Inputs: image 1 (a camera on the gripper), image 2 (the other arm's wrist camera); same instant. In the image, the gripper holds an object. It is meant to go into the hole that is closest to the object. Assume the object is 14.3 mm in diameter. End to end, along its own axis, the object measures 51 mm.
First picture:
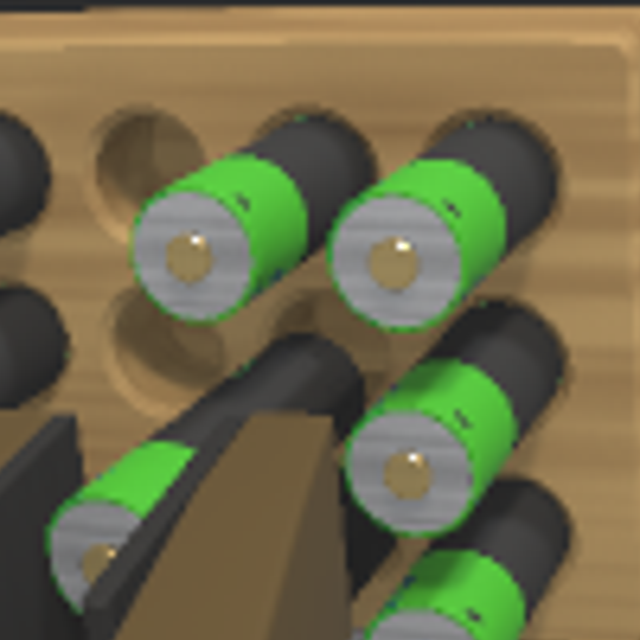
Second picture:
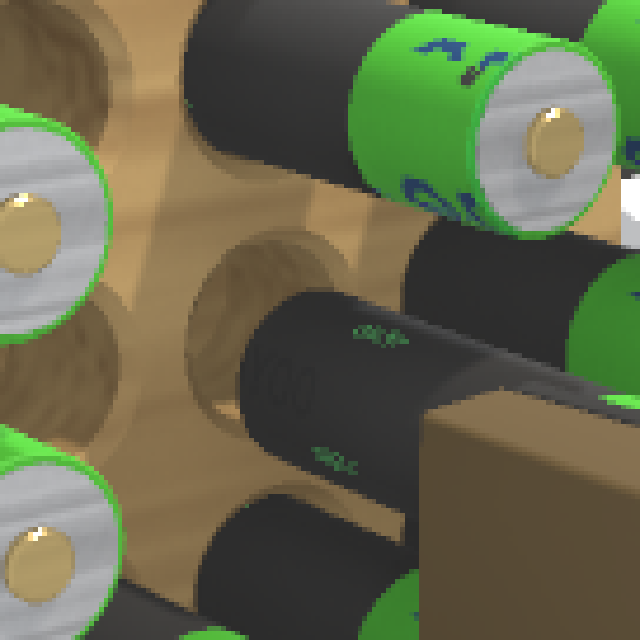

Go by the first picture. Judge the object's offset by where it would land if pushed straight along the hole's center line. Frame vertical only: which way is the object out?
Toward the bottom
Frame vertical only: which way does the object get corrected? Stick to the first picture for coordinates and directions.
Toward the top
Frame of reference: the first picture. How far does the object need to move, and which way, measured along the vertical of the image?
2 mm toward the top
